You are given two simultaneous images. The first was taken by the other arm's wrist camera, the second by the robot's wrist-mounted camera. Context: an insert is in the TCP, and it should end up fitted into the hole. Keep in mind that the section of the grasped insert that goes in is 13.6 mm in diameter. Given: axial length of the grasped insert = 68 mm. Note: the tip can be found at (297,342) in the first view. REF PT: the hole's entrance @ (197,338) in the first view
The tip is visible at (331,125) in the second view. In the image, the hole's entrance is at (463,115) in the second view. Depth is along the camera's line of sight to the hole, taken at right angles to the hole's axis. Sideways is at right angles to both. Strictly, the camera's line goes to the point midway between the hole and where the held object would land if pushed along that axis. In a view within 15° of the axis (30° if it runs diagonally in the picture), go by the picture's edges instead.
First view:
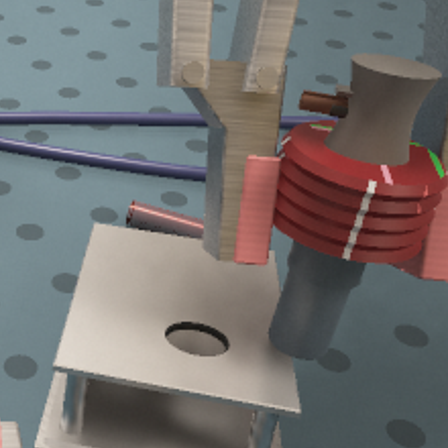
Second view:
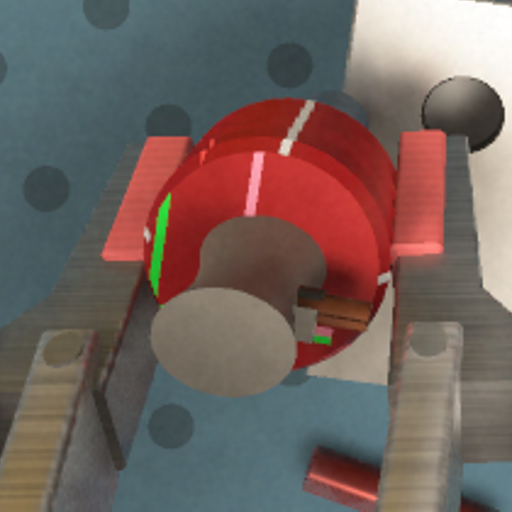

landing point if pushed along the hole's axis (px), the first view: (296,345)
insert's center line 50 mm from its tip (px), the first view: (365,150)
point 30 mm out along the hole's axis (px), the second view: (460,201)
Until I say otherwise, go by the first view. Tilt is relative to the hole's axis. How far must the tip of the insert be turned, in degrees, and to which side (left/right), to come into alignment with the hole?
4 degrees, right
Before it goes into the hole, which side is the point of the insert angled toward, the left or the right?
It's angled toward the left.
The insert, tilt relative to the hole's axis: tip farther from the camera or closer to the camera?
farther
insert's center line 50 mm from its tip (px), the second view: (262,263)
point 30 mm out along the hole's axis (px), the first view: (220,223)
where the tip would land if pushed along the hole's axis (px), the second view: (332,123)
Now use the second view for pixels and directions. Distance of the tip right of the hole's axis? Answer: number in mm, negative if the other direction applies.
-22.7
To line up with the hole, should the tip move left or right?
right
